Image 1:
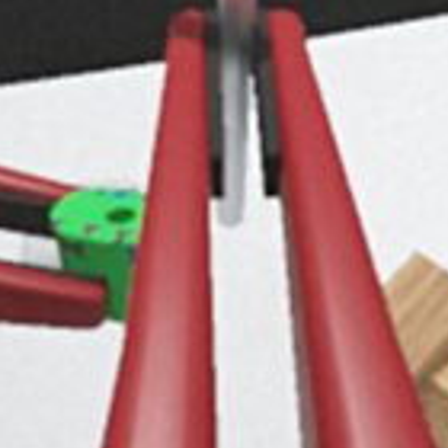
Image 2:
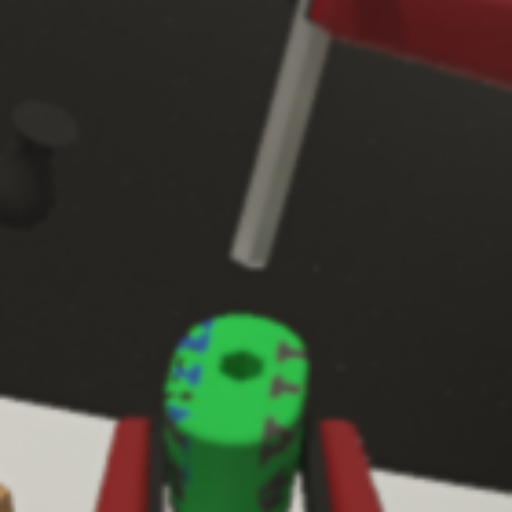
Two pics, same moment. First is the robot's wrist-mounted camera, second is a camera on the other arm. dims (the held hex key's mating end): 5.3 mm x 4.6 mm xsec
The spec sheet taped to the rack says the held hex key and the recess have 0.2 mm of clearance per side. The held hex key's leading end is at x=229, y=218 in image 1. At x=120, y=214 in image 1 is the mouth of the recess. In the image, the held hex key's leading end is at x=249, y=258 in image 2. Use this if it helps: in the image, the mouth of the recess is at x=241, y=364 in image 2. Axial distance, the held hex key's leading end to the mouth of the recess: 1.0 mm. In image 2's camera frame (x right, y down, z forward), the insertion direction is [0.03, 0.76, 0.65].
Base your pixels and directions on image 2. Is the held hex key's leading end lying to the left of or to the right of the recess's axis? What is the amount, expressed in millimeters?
right, 0.5 mm
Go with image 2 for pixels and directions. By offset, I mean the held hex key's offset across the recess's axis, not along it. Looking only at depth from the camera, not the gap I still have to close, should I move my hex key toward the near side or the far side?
Toward the near side.
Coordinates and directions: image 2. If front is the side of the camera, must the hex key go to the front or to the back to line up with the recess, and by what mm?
To the front, 19.5 mm.
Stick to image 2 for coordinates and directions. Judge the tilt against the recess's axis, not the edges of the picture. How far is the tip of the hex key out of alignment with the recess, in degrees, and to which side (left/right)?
12 degrees, left
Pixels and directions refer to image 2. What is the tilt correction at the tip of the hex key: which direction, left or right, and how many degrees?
Right, 12°
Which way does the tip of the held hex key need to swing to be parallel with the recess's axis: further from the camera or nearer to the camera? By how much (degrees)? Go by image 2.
further, 10 degrees
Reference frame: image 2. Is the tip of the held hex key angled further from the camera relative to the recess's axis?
no
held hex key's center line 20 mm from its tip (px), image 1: x=232, y=132
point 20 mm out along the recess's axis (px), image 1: x=102, y=113
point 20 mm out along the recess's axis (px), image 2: x=246, y=227
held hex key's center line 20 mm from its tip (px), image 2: x=287, y=119
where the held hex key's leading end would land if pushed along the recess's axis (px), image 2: x=249, y=264
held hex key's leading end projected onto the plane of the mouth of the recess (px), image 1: x=230, y=223
